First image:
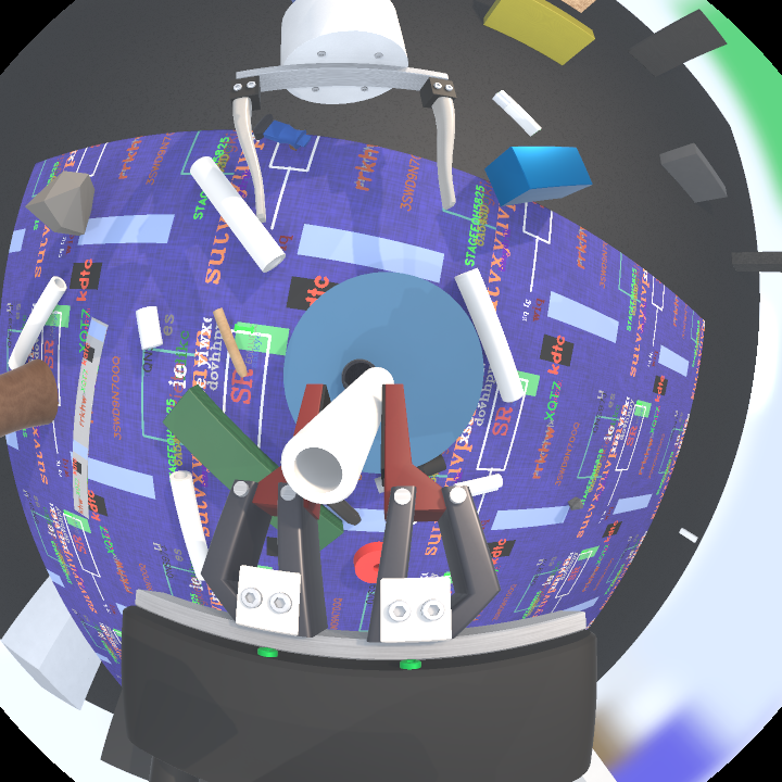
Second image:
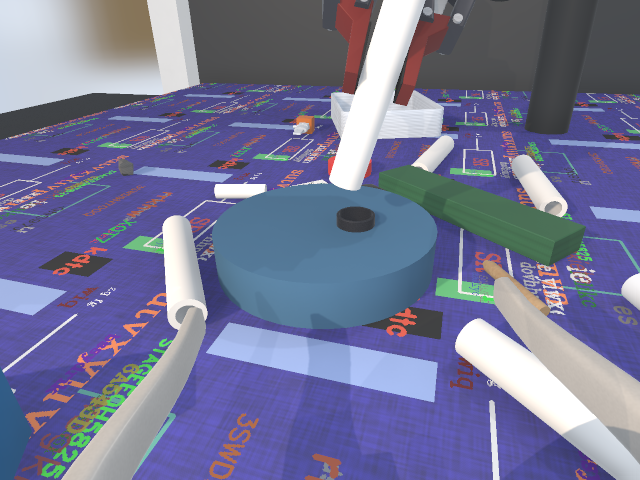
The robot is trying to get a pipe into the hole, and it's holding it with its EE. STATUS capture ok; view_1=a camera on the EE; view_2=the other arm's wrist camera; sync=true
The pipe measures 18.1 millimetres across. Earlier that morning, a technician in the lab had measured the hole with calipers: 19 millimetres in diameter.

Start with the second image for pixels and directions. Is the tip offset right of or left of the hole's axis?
left
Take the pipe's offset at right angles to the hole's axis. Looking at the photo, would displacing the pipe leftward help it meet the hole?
No
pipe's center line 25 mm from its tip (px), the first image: (369, 394)
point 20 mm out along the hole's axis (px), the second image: (356, 180)
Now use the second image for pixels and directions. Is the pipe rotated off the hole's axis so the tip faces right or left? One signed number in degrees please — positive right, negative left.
-17
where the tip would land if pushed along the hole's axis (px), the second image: (344, 213)
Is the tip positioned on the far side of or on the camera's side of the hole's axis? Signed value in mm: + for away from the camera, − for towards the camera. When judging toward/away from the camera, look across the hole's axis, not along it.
0.3
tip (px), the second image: (344, 182)
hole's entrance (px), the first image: (360, 378)
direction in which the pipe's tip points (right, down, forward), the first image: [0.09, -0.21, 0.97]
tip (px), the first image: (376, 384)
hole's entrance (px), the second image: (355, 213)
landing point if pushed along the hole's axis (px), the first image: (371, 378)
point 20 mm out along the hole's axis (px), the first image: (365, 385)
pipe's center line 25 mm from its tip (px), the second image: (358, 140)
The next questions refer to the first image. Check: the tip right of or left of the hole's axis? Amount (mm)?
6.4 mm right
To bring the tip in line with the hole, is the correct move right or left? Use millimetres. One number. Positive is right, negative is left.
-6.4
